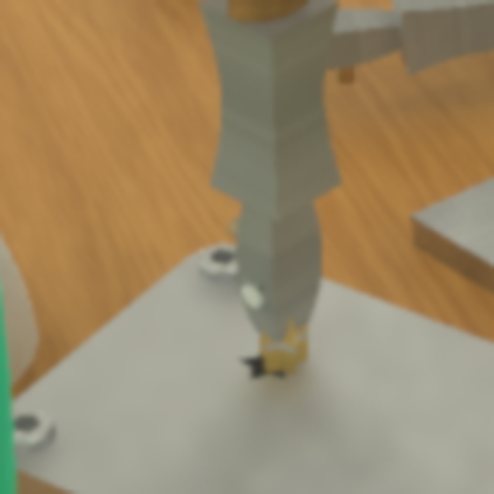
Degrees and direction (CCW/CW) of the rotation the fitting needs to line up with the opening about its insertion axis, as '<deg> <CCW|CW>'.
10 CCW
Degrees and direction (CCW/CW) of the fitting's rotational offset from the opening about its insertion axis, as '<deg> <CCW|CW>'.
10 CW
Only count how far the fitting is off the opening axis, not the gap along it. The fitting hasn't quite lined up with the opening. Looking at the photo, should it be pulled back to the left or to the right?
It should be pulled back to the left.
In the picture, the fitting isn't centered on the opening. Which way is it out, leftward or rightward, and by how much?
Rightward, 2.1 mm
